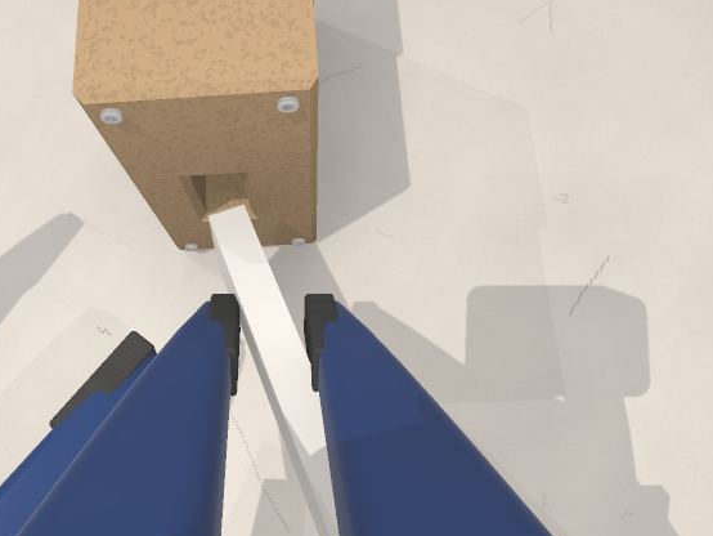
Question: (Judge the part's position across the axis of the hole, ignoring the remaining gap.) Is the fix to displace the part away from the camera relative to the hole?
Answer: No

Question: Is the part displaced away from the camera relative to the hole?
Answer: Yes

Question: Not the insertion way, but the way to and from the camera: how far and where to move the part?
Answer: 3.7 mm closer to the camera

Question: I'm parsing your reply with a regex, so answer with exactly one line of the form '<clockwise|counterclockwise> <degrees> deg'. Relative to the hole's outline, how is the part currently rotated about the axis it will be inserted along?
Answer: clockwise 5 deg

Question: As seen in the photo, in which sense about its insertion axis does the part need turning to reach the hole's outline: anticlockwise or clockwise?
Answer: anticlockwise

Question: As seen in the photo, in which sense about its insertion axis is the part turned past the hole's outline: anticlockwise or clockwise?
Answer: clockwise

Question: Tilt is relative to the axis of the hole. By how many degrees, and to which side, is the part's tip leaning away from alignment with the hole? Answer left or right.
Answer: 18 degrees, left

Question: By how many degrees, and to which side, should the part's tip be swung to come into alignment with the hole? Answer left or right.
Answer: 18 degrees, right

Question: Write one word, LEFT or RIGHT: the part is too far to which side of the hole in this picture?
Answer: RIGHT

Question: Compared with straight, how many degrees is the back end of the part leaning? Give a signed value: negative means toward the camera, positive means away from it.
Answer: -13°

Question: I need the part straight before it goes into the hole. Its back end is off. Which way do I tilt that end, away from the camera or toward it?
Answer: Away from the camera.
